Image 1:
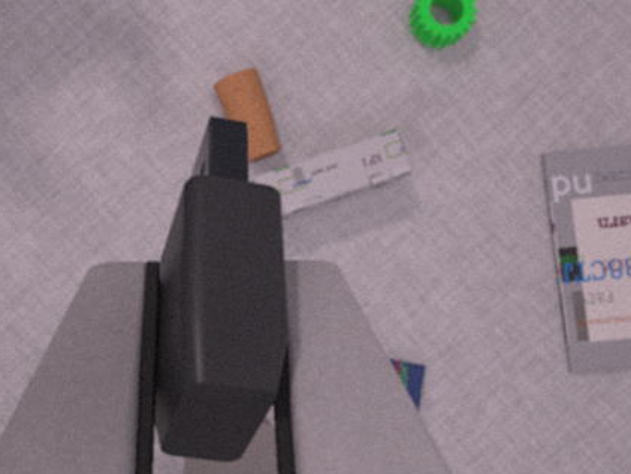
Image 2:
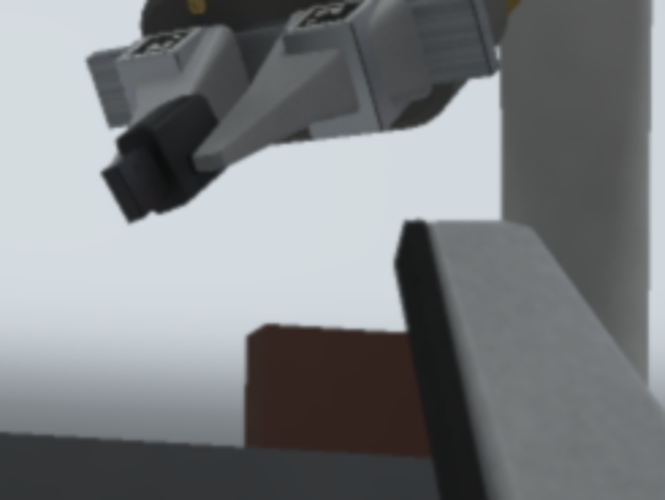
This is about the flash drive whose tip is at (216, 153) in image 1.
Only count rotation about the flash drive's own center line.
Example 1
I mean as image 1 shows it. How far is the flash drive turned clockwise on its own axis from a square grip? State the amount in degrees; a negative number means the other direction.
14
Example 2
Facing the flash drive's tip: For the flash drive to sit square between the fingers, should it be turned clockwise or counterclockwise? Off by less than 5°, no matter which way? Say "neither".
Clockwise
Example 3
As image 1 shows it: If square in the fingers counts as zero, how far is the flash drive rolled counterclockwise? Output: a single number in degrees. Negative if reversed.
-14
